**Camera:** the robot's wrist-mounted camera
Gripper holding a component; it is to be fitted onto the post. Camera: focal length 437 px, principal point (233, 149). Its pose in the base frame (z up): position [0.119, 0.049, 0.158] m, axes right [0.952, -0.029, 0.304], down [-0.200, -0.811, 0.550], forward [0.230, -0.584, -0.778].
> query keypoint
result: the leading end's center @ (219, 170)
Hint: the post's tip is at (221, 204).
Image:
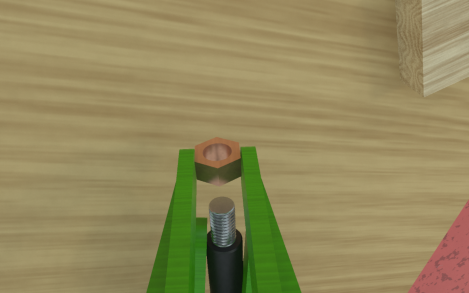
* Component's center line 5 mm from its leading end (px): (217, 159)
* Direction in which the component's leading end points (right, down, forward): [0.06, 0.80, 0.60]
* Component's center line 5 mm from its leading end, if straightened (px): (218, 159)
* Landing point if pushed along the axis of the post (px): (220, 194)

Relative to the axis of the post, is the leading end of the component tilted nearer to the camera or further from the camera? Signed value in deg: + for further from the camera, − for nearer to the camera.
0.0

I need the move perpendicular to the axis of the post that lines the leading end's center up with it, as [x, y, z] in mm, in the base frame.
[-1.2, -0.1, 5.8]

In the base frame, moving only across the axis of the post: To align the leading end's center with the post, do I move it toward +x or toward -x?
-x

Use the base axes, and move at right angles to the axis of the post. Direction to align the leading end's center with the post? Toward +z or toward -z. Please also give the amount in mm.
6 mm +z

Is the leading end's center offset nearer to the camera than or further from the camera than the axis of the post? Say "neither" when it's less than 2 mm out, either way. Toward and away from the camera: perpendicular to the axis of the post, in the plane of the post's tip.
Further
